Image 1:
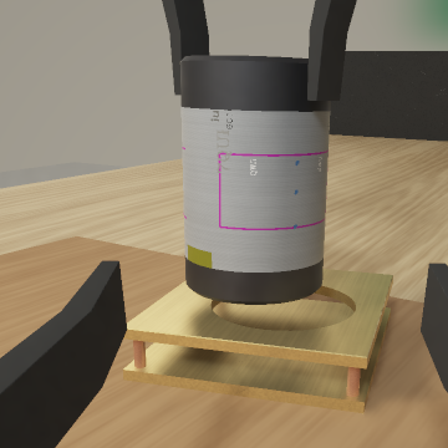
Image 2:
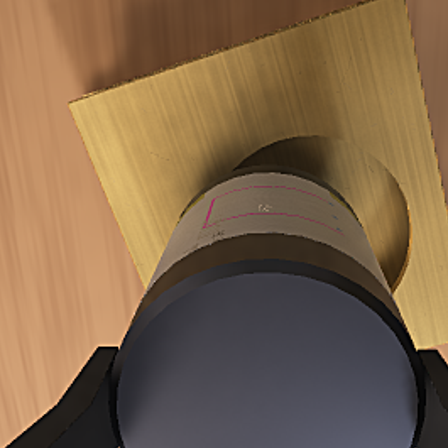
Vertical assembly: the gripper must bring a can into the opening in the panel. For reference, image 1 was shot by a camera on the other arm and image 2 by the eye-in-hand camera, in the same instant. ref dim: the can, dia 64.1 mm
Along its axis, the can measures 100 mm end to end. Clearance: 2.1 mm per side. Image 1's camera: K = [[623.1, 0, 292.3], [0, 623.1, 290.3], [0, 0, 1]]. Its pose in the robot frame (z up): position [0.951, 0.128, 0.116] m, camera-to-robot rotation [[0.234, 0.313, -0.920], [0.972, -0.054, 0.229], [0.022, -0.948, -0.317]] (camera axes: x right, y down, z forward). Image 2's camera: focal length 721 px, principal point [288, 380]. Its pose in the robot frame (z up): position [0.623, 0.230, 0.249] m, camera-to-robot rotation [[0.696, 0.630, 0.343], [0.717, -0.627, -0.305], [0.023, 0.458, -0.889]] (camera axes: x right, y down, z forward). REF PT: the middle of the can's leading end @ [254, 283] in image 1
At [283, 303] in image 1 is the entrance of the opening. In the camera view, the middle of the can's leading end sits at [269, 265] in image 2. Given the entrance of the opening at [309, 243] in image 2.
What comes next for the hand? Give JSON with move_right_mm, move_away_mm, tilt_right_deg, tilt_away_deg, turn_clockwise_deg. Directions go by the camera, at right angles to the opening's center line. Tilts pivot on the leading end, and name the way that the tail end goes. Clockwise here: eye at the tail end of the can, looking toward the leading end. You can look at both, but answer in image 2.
{"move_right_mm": 13.8, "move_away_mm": -3.7, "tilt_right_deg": 0, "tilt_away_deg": 1, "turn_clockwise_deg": 0}
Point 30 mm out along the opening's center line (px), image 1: [284, 241]
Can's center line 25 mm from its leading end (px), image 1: [254, 232]
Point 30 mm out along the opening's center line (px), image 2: [314, 272]
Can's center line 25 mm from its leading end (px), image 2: [269, 291]
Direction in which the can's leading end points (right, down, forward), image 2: [-0.02, -0.45, 0.89]
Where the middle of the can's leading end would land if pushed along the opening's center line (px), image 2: [269, 257]
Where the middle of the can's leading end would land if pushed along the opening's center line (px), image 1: [254, 300]

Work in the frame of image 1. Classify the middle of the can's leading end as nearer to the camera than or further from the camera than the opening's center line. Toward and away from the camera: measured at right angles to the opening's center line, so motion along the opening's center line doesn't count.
Further

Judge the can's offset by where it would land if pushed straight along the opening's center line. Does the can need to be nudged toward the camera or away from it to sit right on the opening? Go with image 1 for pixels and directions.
Toward it
